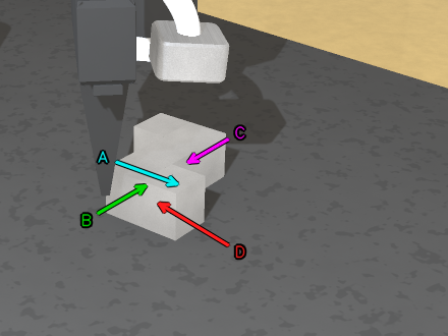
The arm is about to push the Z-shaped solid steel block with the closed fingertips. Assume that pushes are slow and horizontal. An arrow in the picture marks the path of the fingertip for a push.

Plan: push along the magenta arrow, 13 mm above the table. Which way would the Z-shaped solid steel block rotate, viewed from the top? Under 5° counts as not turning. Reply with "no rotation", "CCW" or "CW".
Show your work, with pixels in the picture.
The push goes from (227, 139) to (189, 161).
In the picture, it goes mostly left.
The center of mass is at (167, 172).
The push's line passes through the center of mass.
Pushing left, through the center of mass, slides it with almost no turn.
Answer: no rotation
